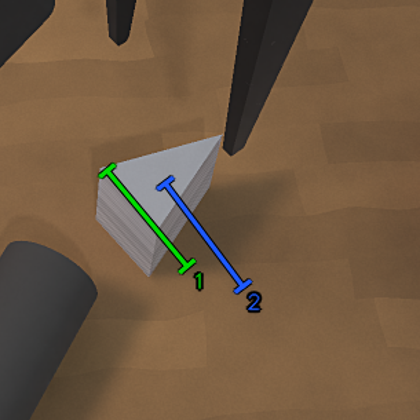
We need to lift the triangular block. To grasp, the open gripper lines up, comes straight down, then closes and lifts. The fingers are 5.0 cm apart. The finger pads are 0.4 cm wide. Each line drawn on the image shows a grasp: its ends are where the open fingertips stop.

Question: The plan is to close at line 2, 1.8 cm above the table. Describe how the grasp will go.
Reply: A finger hits the triangular block on the way in.
